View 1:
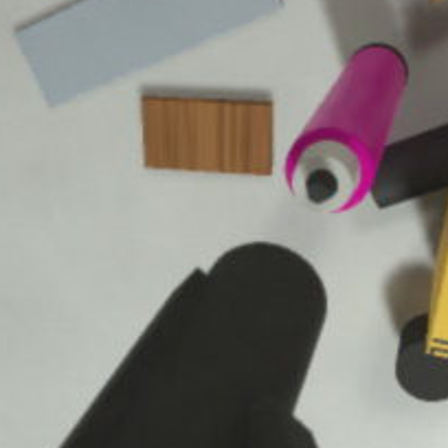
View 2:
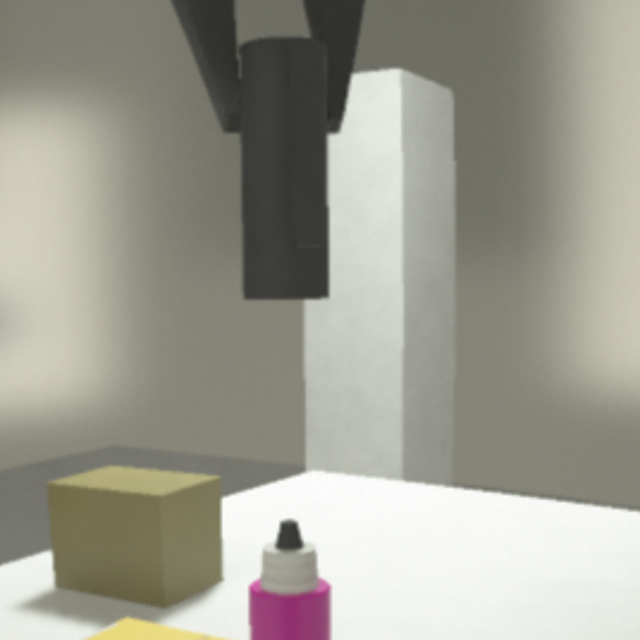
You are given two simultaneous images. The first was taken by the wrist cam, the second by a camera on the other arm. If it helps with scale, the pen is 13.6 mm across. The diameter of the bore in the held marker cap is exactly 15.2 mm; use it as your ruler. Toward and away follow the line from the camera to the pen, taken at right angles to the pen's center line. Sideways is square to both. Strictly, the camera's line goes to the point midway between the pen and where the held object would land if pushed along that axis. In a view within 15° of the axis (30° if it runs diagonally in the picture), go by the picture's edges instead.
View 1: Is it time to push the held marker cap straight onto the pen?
Yes. It's lined up and straight, so slide it straight on.
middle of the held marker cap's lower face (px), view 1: (265, 299)
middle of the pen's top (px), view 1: (317, 194)
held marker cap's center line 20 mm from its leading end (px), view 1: (232, 365)
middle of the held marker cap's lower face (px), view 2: (286, 299)
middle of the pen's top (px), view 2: (289, 521)
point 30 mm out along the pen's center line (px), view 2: (287, 388)
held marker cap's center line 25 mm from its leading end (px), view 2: (284, 185)
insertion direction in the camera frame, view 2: [0.01, 0.96, 0.26]
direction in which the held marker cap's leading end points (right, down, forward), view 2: [0.01, 0.96, 0.26]
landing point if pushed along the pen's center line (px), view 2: (289, 521)
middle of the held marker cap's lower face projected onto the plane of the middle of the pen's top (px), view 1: (317, 194)
